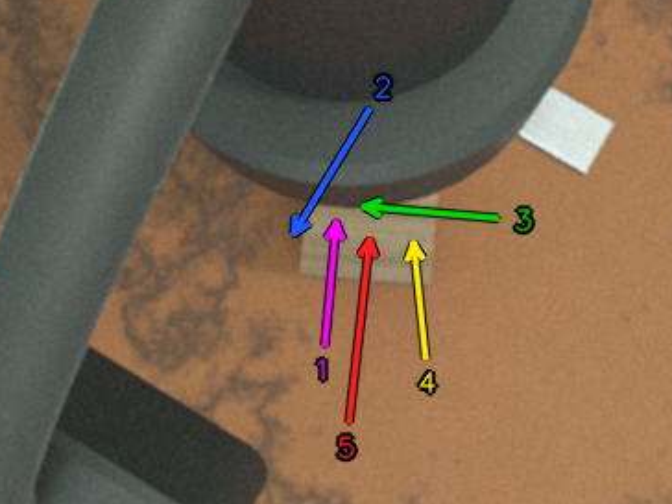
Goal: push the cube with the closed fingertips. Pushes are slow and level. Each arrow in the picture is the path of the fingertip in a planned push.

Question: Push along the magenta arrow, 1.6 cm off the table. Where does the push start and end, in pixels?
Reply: From [324, 344] to [336, 222]

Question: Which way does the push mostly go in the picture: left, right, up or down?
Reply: up

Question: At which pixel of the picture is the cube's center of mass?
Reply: [372, 221]

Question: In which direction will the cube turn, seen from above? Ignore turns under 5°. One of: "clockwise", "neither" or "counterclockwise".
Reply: clockwise
